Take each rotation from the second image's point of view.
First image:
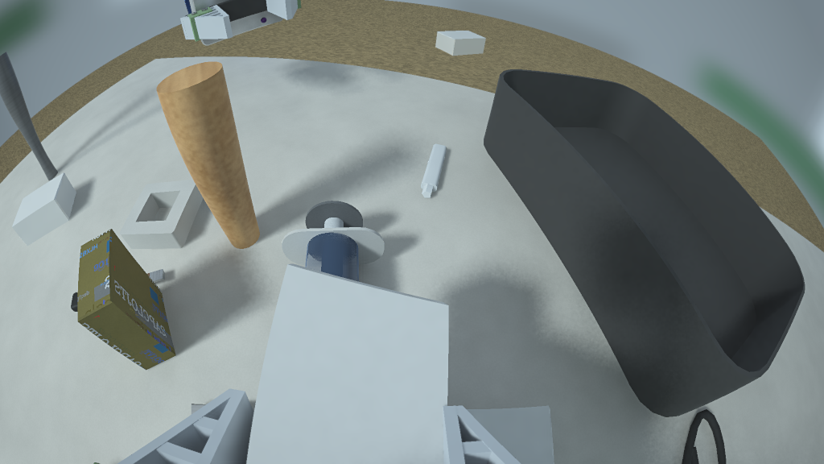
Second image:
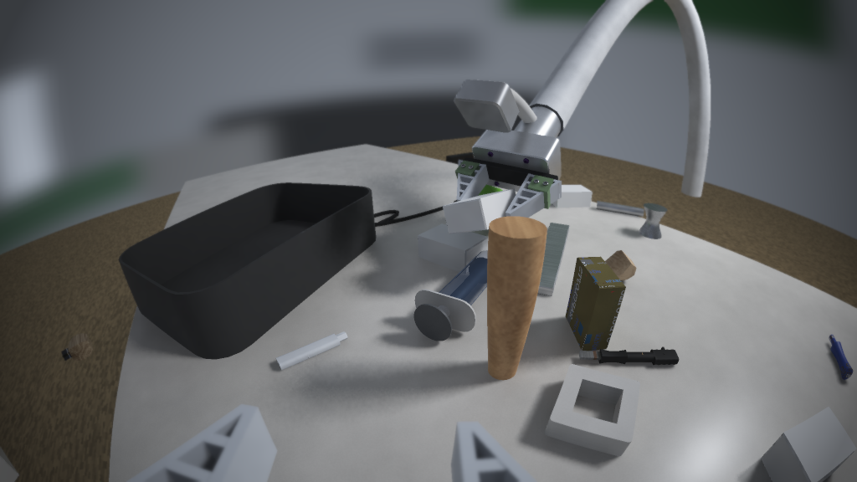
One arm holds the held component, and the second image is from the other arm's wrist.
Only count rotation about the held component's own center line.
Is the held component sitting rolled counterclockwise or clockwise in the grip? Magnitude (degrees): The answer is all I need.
Counterclockwise, 23 degrees
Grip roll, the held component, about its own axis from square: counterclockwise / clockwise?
Counterclockwise
